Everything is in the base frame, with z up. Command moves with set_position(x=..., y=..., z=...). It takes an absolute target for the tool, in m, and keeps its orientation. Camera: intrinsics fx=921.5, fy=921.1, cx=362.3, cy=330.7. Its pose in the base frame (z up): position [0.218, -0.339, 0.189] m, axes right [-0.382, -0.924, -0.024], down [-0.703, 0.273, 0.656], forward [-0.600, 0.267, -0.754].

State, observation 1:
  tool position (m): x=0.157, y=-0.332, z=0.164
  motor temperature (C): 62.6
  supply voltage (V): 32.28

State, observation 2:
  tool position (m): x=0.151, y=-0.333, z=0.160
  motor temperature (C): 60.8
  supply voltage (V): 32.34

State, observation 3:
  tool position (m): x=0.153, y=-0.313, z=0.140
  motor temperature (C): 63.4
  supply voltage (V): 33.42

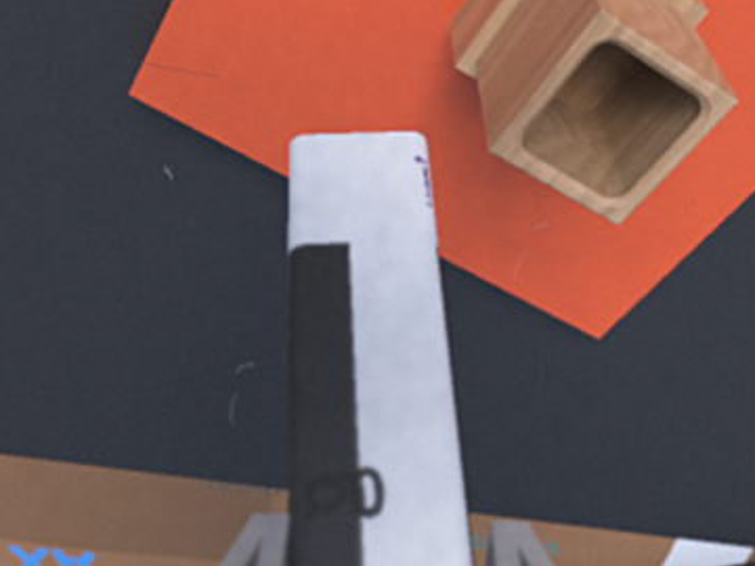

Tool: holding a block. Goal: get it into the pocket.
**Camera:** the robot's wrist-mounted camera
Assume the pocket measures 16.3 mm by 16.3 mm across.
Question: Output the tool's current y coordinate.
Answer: -0.313
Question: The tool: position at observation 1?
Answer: x=0.157, y=-0.332, z=0.164
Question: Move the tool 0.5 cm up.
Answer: set_position(x=0.153, y=-0.313, z=0.145)
